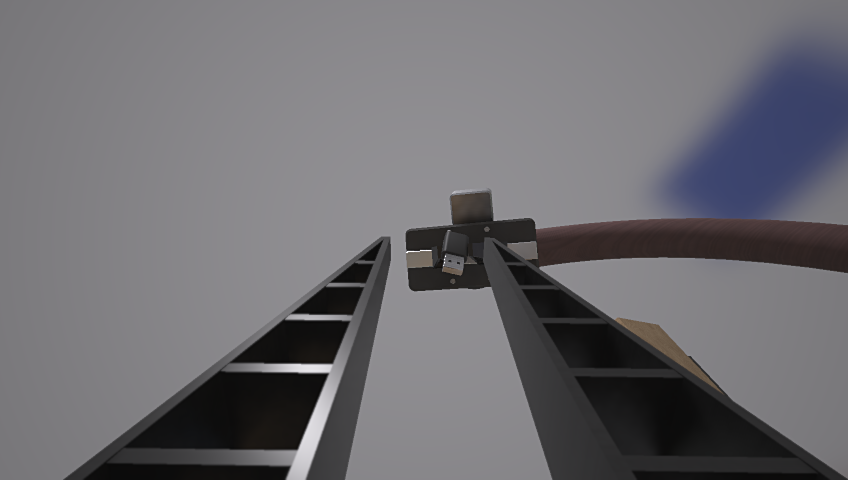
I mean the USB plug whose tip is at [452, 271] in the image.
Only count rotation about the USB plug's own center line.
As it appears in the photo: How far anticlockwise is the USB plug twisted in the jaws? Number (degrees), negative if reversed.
-21.1
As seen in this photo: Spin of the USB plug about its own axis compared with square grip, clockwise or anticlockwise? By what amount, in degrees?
21.1° clockwise
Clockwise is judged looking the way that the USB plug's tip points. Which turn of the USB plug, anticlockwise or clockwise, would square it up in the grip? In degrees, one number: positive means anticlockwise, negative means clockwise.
-21.1
